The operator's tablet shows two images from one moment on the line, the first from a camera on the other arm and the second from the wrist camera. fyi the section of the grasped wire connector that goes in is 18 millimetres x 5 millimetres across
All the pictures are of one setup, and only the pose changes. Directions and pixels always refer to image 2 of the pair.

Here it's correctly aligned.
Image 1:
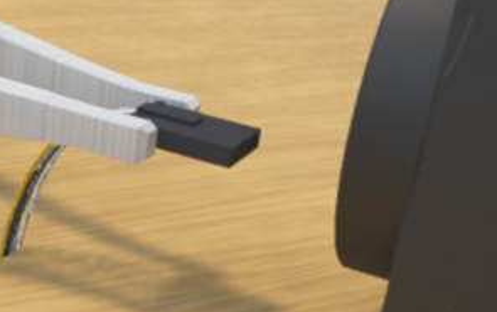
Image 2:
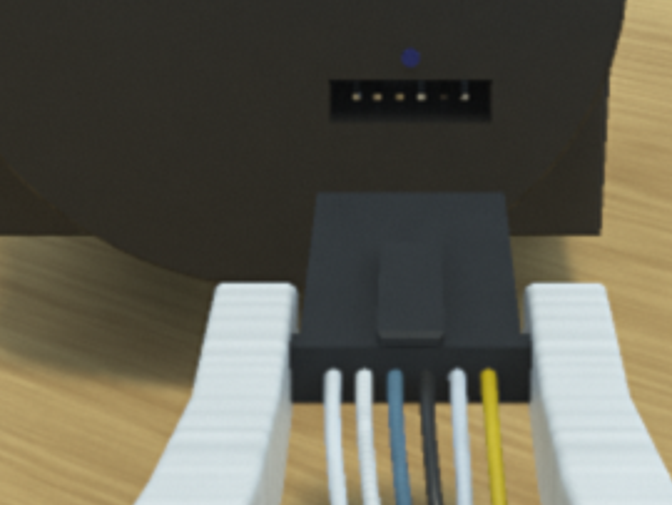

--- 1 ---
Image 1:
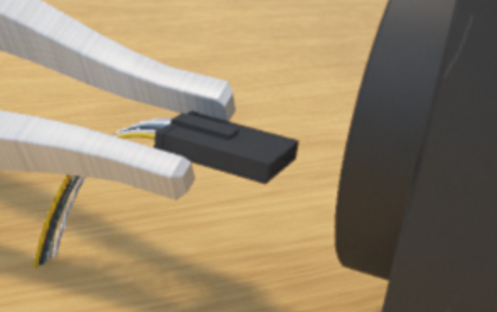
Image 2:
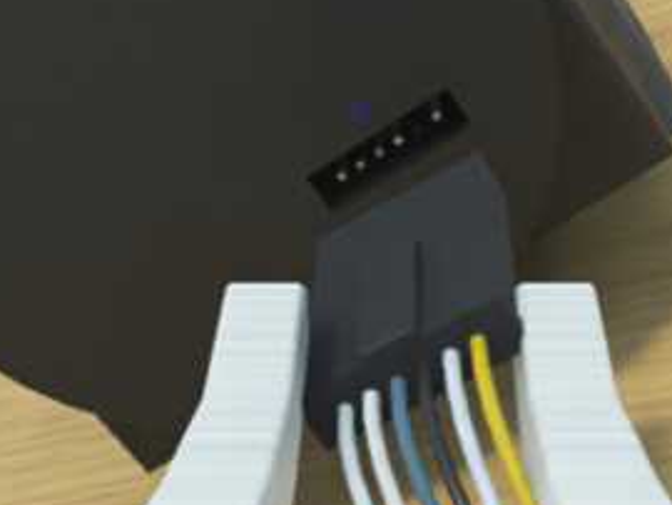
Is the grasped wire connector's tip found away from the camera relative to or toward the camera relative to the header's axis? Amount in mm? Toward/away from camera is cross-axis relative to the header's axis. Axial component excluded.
1.1 mm toward
